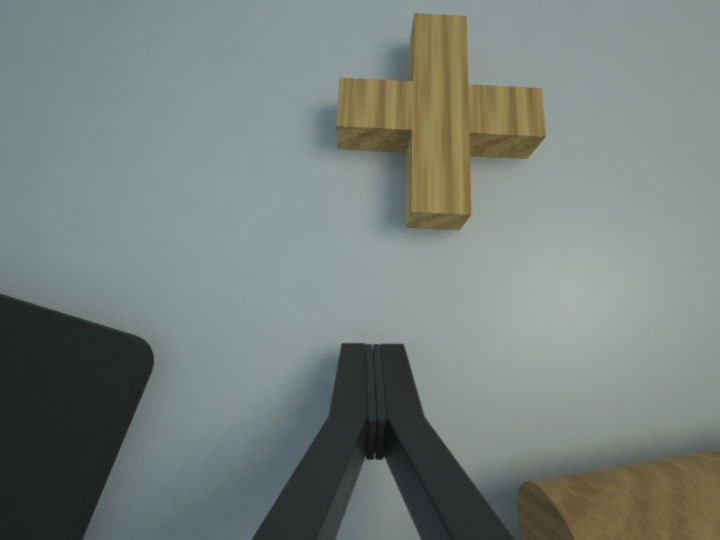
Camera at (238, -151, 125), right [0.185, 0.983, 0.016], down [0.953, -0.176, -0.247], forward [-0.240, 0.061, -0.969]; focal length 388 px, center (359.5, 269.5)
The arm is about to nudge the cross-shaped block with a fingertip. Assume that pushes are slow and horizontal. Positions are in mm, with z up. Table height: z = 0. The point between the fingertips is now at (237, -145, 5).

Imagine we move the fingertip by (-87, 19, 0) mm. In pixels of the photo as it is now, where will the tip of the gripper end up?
(377, 105)

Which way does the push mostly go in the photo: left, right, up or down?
up

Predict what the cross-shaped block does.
It slides, and turns clockwise by about 15° (seen from above).

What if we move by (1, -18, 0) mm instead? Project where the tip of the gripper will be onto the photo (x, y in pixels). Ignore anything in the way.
(314, 377)

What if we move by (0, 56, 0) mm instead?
(550, 328)

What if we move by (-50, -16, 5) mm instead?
(293, 212)
